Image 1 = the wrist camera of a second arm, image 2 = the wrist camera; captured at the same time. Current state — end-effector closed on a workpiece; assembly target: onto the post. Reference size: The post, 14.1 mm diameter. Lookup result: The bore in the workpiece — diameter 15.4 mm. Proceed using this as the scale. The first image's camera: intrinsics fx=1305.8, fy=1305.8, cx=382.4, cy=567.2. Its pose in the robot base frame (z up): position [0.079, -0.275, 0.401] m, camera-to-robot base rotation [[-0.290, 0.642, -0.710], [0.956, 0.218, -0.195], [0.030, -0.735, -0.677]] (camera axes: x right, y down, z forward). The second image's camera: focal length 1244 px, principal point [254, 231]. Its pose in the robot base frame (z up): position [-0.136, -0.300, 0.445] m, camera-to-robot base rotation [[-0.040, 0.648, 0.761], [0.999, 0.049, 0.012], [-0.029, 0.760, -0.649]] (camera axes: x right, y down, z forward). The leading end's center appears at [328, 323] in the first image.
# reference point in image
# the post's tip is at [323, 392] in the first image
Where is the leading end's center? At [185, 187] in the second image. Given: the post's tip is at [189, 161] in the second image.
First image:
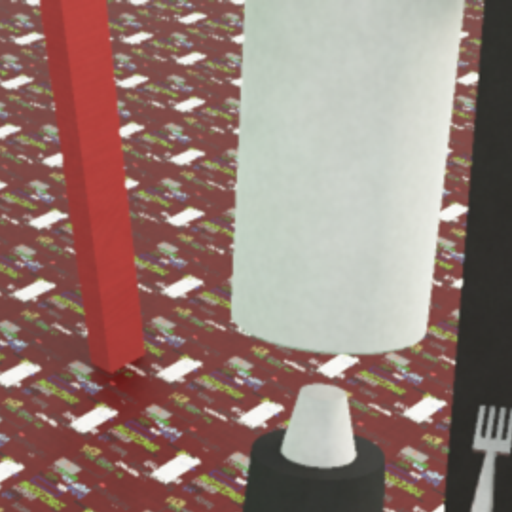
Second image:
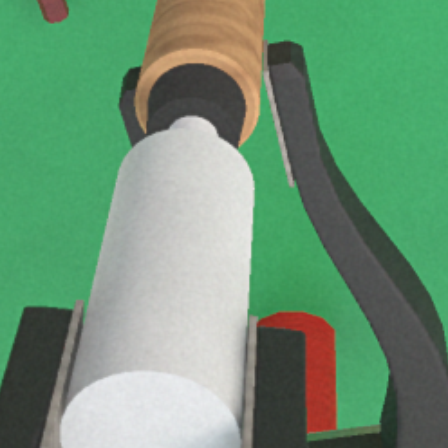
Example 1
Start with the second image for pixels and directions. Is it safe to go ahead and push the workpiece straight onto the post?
Yes. It's lined up and straight, so push it straight on.
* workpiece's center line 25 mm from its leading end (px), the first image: [352, 27]
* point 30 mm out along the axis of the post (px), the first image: [350, 47]
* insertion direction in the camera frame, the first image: [-0.10, 0.88, 0.46]
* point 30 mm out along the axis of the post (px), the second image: [170, 297]
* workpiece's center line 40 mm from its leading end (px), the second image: [156, 395]
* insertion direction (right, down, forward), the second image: [0.03, -0.56, 0.83]
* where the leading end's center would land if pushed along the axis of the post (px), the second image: [189, 161]
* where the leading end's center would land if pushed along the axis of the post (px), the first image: [323, 392]
